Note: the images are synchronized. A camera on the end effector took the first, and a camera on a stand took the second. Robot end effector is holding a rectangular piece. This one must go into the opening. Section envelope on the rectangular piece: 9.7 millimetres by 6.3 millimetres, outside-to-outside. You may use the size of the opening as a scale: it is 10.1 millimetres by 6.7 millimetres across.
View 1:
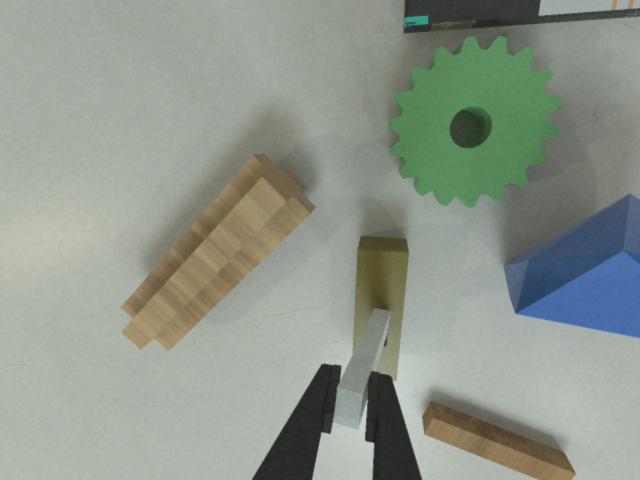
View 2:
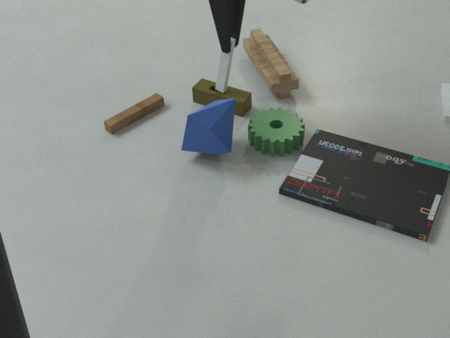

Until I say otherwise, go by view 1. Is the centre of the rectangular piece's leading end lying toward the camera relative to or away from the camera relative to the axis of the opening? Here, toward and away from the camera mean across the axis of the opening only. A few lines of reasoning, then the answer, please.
View 1: tip at [380, 321], opening at [378, 335]
View 2: tip at [220, 89], opening at [214, 88]
Let g be the gap along the axis, d the offset away from view 1's camera, and s the offset to the right in view 1
s ≈ 0.5 mm
In view 1 it looks -5.4 mm out along the axis: 0.54 g + 0.84 d = -5.4
In view 2 it looks -1.3 mm out along the axis: 0.82 g + 0.28 d - 0.49 s = -1.3
Solving: g = 1.2 mm, d = -7.2 mm
Answer: toward
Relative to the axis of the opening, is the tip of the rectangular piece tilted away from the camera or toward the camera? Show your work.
Tip at [380, 321]
50 mm back along its center line: [353, 393]
If it were straight, that would be at [378, 421]
The difference has a component of 22.7 px toward the camera
At about 3.13 px/mm, that's 22.7 / 3.13 = 7.3 mm
Its back end leans asin(7.3 / 50) = 8° that way, so its tip points away from the camera
Answer: away
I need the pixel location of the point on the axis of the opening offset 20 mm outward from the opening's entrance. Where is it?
[377, 366]
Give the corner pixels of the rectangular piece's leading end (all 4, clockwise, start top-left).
[374, 307], [390, 311], [386, 334], [371, 330]
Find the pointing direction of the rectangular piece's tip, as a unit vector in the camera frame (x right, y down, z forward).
[0.30, -0.16, 0.94]
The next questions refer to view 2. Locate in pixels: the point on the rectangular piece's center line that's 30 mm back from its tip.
[225, 63]
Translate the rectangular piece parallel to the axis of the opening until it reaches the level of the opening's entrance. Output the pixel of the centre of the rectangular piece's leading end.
[220, 90]
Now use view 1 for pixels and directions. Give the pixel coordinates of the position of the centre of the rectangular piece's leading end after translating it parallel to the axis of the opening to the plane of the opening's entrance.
[380, 319]
